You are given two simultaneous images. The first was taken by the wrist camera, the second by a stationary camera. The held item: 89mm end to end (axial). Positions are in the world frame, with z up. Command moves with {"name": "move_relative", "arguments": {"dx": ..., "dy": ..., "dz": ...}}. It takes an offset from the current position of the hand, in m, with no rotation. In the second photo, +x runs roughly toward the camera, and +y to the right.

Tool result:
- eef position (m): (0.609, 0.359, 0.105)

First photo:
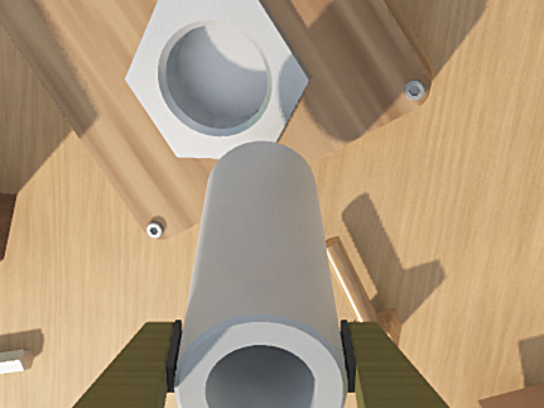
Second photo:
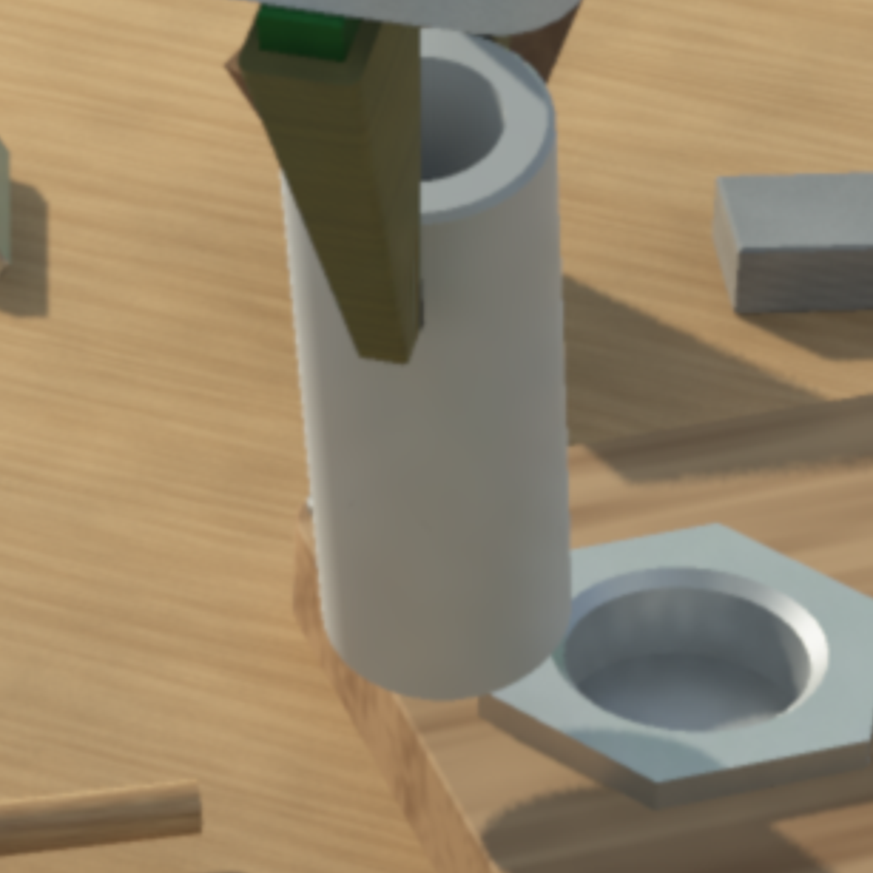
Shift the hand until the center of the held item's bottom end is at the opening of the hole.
{"name": "move_relative", "arguments": {"dx": -0.012, "dy": 0.033, "dz": -0.015}}

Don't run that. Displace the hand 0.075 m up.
{"name": "move_relative", "arguments": {"dx": 0.000, "dy": 0.000, "dz": 0.075}}
